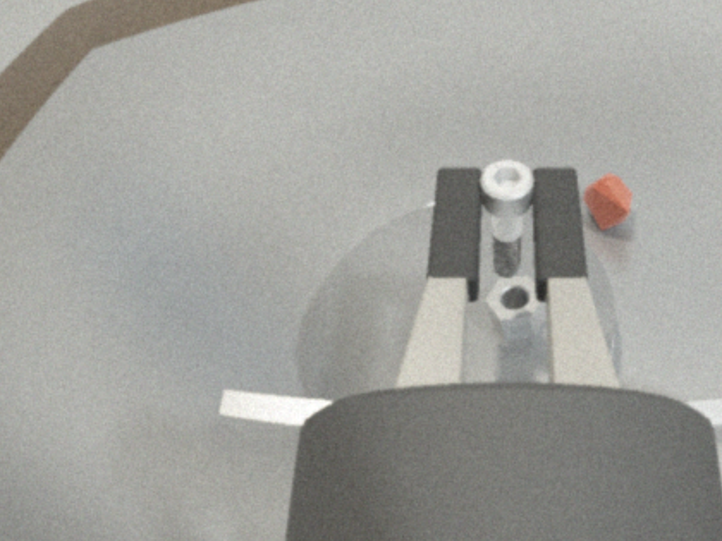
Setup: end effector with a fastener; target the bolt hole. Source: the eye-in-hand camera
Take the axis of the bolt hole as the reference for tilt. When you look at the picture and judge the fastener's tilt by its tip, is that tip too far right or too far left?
The tip is too far left.
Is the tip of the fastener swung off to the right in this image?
No.
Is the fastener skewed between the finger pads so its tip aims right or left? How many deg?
0.0°
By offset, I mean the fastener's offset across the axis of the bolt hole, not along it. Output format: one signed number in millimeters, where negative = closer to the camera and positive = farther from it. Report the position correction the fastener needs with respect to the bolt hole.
8
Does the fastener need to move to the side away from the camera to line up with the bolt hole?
Yes
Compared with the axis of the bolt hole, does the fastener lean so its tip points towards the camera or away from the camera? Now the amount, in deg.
5.8° away
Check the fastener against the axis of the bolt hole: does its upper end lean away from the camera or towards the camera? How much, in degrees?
5.8° towards
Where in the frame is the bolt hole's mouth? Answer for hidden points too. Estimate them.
(514, 297)
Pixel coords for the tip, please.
(507, 267)
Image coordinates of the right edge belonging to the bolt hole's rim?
(528, 294)
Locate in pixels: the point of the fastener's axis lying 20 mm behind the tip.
(507, 226)
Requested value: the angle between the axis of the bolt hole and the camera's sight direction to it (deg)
34.8
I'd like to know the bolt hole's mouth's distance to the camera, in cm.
18.7 cm
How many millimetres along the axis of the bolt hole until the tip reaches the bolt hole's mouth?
26 mm
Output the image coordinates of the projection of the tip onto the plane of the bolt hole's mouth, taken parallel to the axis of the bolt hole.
(516, 316)
